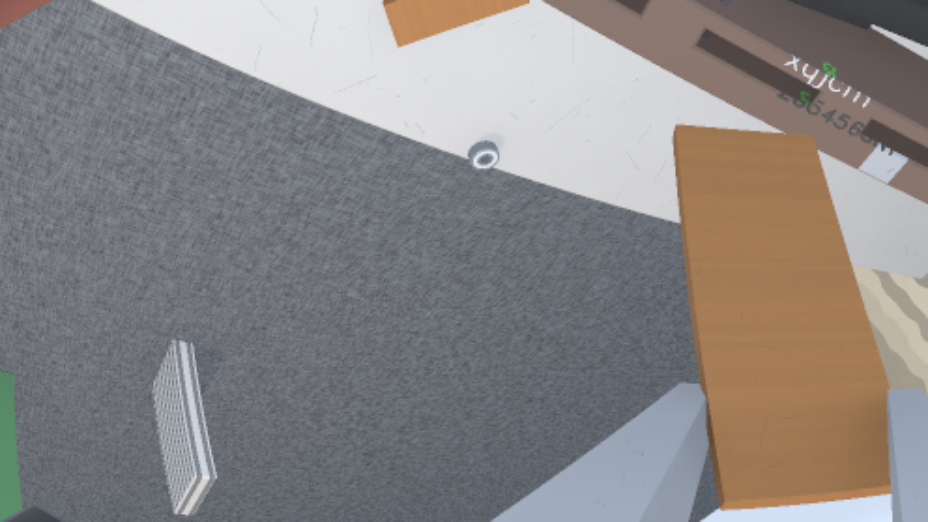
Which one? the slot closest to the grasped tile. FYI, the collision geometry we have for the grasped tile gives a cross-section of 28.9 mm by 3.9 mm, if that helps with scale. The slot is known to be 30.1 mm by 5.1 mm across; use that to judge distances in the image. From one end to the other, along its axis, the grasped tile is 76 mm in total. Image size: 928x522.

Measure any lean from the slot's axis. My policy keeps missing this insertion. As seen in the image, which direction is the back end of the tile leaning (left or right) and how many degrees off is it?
Right, 15 degrees
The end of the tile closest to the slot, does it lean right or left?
It leans left.
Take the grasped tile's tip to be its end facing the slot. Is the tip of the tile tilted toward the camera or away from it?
toward
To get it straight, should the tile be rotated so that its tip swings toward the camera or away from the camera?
Away from the camera
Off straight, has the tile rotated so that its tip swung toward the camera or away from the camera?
Toward the camera
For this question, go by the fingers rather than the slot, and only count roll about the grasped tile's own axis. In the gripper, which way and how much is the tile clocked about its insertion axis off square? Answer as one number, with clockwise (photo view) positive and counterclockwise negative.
18°
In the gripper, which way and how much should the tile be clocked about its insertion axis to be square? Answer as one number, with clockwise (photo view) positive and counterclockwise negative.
-18°
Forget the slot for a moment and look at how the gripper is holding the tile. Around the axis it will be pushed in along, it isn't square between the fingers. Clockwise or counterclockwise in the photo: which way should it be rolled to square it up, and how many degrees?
counterclockwise, 18 degrees
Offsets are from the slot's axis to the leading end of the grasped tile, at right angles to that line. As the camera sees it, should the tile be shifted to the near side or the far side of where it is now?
the near side
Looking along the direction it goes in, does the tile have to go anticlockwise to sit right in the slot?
No
